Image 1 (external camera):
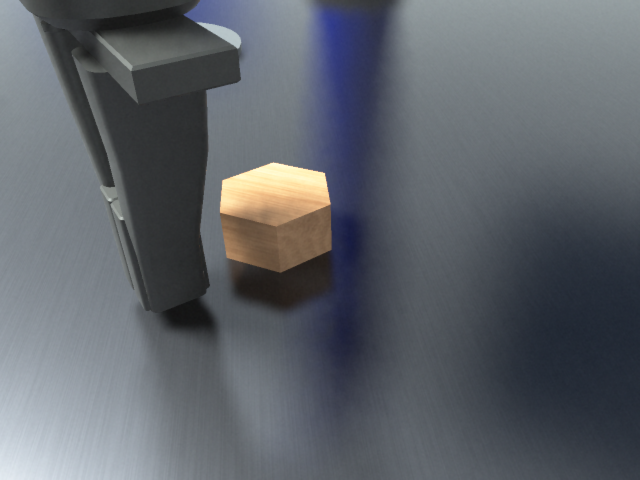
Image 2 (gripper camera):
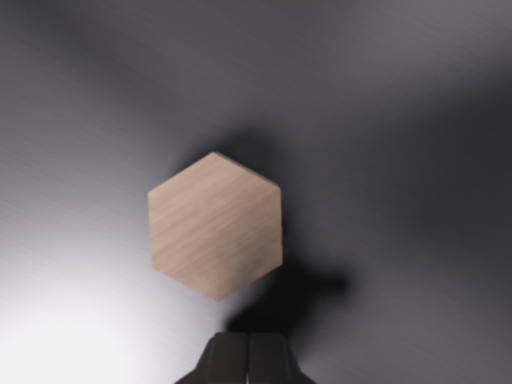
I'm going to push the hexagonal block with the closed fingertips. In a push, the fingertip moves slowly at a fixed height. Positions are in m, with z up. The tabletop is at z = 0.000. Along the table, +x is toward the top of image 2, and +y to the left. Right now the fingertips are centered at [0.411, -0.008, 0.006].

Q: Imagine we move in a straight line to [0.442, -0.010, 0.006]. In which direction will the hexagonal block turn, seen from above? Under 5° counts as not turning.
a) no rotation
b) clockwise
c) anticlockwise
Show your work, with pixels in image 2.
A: The push goes from [248, 364] to [258, 255].
In image 2, it goes mostly up.
The center of mass is at [218, 223].
The push's line passes right of the center of mass.
Pushing up, right of the center of mass, turns it counterclockwise.
Answer: c
